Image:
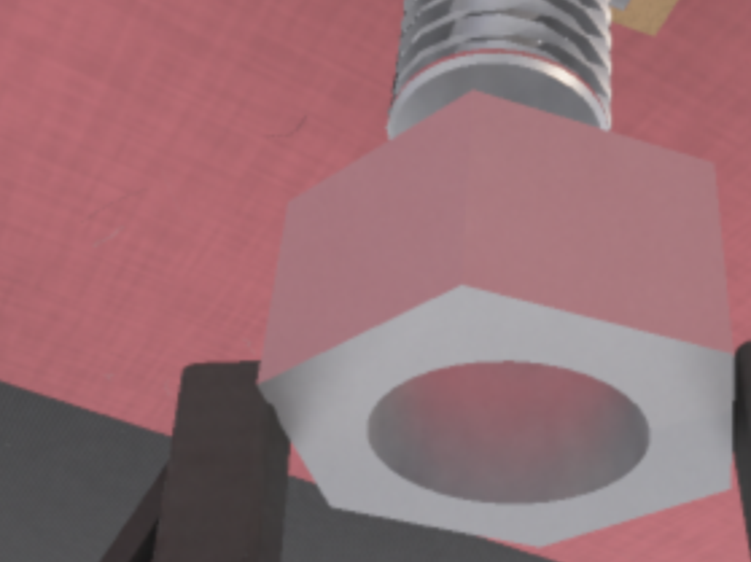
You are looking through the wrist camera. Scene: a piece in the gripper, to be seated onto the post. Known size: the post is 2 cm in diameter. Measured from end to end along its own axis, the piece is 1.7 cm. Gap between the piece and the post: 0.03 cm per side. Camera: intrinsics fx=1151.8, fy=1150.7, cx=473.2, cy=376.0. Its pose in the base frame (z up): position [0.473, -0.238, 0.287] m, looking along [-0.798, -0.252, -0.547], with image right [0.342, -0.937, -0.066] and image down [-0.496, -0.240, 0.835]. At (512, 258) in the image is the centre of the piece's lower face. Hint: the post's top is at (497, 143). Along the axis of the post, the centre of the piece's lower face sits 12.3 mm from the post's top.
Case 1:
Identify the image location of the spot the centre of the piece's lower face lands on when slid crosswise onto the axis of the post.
(489, 254)
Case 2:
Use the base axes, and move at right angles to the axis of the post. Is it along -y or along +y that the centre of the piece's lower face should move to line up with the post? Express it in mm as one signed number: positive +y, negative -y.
1.9
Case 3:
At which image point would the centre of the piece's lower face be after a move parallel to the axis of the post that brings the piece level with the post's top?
(519, 148)
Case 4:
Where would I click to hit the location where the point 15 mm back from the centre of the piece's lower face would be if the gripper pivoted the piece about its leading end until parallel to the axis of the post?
(503, 416)
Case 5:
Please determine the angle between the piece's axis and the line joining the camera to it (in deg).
50.9 deg
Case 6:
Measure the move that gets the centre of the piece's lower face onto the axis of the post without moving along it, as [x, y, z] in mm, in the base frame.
[-0.3, 1.9, 0.0]
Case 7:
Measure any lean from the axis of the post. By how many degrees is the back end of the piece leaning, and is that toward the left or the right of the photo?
1.5°, toward the right.
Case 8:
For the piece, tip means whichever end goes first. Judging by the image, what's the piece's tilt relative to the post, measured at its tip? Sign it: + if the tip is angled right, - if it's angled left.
-1.5°
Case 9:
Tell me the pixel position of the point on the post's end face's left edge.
(393, 137)
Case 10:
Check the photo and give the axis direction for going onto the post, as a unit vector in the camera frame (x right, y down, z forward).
[0.07, -0.83, 0.55]
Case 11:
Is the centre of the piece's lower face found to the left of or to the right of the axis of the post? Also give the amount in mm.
right, 1.9 mm
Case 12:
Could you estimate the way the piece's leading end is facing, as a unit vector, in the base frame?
[-0.01, 0.02, -1.00]
